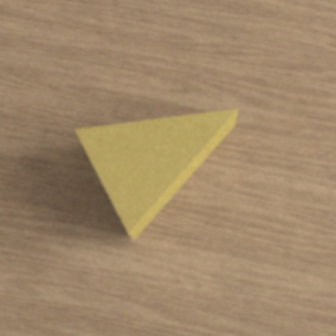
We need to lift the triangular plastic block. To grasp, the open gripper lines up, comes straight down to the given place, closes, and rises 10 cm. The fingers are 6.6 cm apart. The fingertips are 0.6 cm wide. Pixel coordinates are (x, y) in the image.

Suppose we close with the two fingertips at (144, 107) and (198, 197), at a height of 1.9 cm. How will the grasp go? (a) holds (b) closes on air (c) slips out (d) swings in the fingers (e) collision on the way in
a
